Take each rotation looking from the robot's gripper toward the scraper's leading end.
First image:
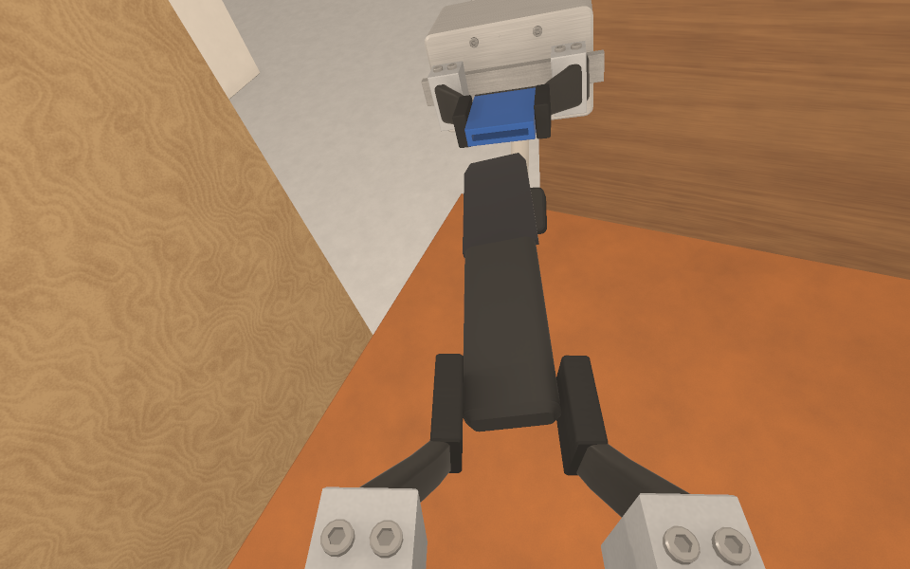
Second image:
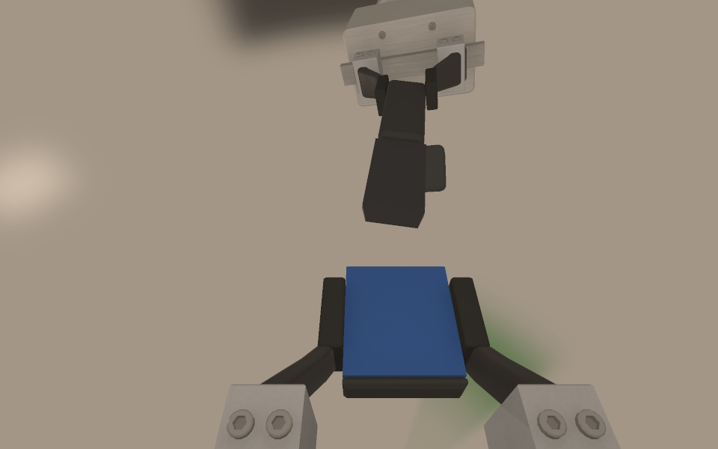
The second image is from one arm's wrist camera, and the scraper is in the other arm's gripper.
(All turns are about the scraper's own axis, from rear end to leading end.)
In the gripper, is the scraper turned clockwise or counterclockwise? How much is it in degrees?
counterclockwise, 15°
